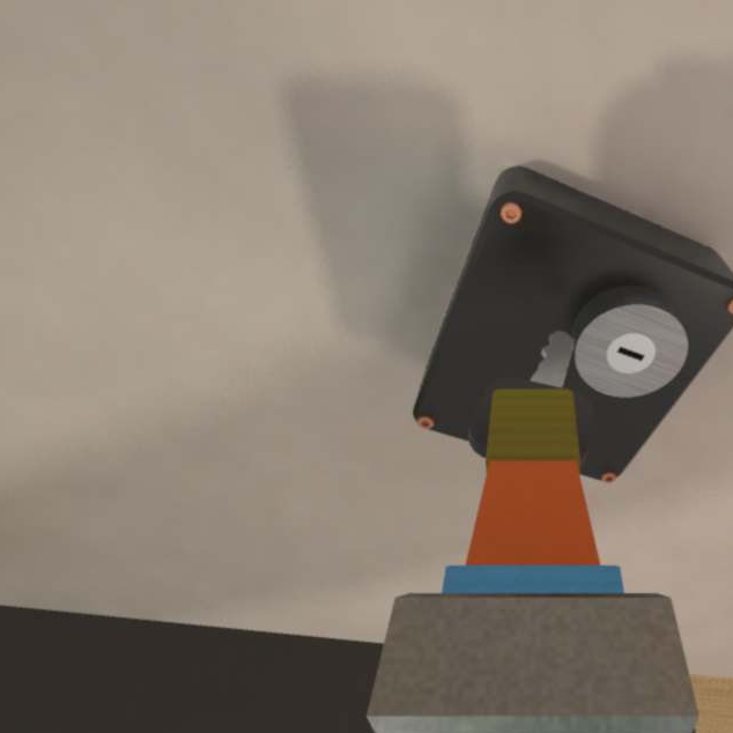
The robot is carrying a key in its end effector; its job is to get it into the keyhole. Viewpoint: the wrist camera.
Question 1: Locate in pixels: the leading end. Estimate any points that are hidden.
(561, 334)
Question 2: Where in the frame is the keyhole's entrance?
(630, 353)
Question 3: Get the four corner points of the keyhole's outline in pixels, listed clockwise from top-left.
(620, 346), (645, 355), (641, 361), (616, 352)
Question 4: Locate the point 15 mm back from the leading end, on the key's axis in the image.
(551, 364)
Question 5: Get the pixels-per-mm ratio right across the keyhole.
3.6
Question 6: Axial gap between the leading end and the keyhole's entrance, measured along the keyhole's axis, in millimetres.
2.1 mm
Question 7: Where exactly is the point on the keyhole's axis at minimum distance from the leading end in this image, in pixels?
(632, 358)
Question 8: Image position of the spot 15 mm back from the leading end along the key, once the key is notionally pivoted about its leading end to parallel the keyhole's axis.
(564, 367)
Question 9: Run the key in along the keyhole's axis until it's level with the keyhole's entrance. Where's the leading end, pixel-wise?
(561, 330)
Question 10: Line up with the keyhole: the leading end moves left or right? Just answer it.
right
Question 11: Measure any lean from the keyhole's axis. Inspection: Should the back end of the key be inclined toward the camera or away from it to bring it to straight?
The back end should be inclined 5° away from the camera.
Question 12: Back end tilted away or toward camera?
toward
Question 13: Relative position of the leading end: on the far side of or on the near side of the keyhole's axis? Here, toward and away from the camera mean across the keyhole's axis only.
near side
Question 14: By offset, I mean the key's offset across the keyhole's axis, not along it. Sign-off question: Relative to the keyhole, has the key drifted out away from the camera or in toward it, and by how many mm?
In toward the camera, 12.2 mm
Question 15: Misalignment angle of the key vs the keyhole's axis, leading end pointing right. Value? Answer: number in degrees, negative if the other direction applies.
11
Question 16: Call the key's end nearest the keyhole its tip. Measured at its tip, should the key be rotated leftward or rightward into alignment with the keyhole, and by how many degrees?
Leftward, 11°
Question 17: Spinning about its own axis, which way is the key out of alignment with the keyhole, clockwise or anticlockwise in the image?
It's out anticlockwise.
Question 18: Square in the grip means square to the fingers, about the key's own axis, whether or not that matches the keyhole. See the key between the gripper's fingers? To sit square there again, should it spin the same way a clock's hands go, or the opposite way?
It should spin the opposite way to a clock's hands, by 7°.
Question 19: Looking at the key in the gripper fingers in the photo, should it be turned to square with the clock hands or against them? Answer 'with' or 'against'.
against
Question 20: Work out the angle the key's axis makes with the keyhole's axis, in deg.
12
